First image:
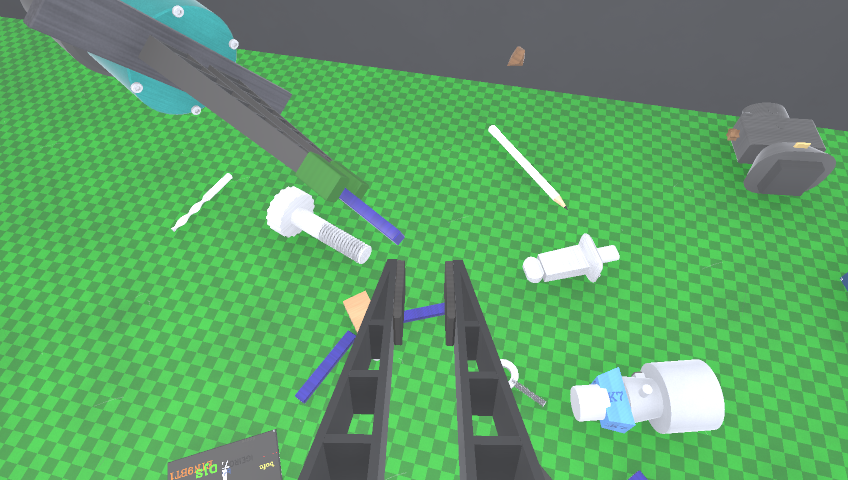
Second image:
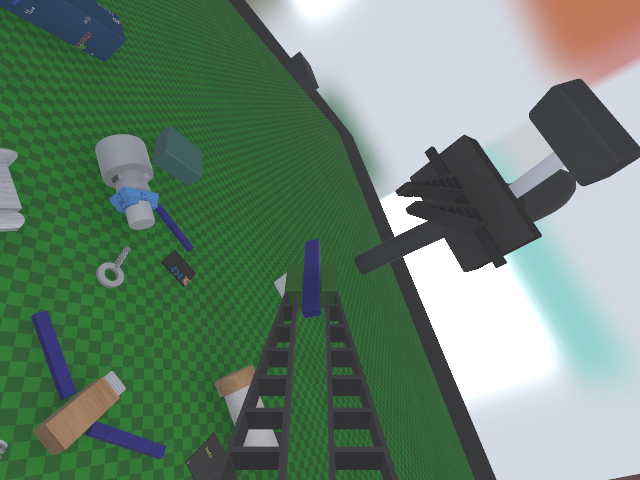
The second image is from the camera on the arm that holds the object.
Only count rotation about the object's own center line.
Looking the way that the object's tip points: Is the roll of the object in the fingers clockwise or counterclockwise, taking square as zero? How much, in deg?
Counterclockwise, 15°
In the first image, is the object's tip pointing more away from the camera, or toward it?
Toward
